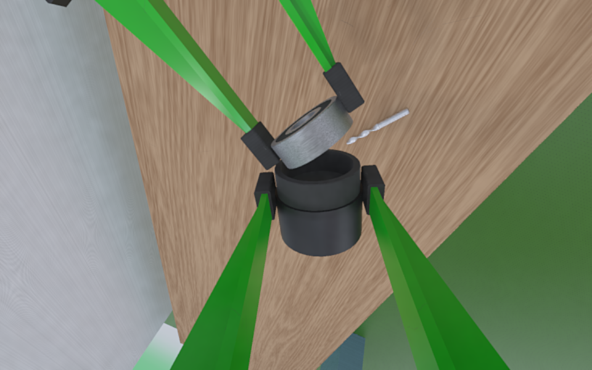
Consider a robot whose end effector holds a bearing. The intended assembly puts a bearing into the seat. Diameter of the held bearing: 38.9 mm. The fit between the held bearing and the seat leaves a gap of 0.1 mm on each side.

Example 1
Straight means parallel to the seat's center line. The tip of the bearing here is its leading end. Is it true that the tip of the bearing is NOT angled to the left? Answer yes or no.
yes
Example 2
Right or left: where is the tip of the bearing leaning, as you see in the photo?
right
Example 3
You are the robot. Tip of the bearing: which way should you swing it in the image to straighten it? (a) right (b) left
b
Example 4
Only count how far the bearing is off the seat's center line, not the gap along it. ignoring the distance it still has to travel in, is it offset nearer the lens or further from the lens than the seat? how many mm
nearer the lens, 6 mm
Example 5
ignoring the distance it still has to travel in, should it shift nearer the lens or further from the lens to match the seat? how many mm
further from the lens, 6 mm
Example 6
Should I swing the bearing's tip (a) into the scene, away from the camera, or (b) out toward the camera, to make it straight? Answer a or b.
a
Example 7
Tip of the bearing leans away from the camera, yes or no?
No
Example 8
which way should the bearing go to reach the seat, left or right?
left
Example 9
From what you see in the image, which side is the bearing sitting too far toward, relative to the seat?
The right
